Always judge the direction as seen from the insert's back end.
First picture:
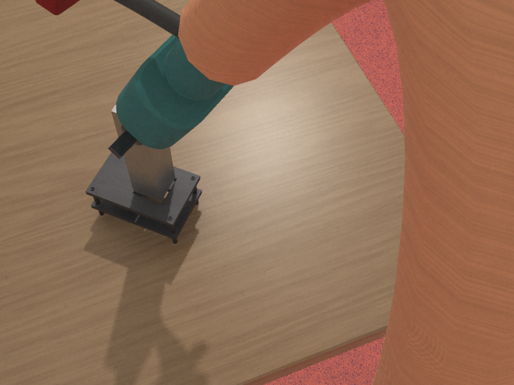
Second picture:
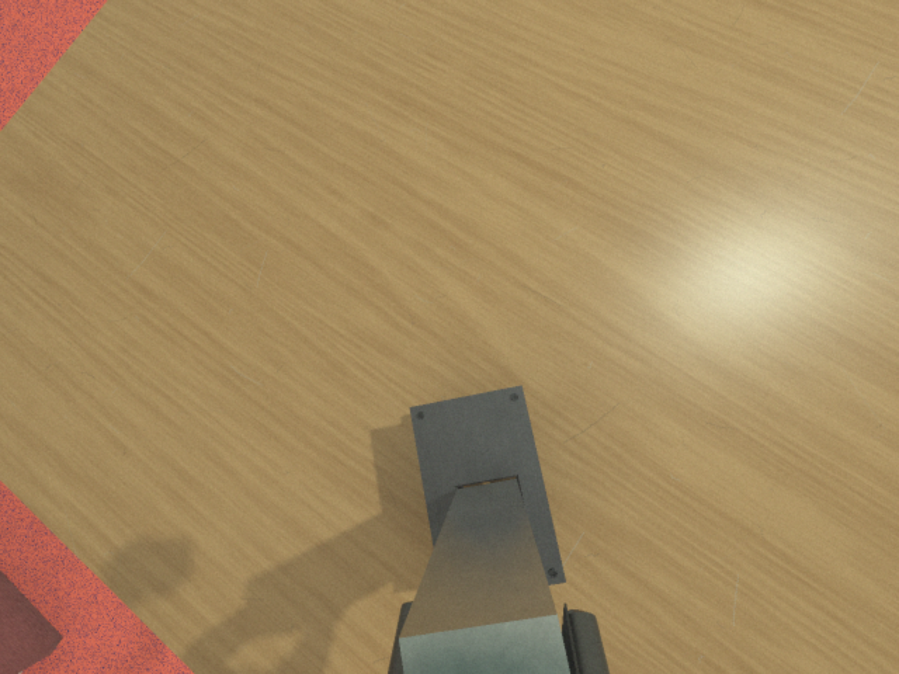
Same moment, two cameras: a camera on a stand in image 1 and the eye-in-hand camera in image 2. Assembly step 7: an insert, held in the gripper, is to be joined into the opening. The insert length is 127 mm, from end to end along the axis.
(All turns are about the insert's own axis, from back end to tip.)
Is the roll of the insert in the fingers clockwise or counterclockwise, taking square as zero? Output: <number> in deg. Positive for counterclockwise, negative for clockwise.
11
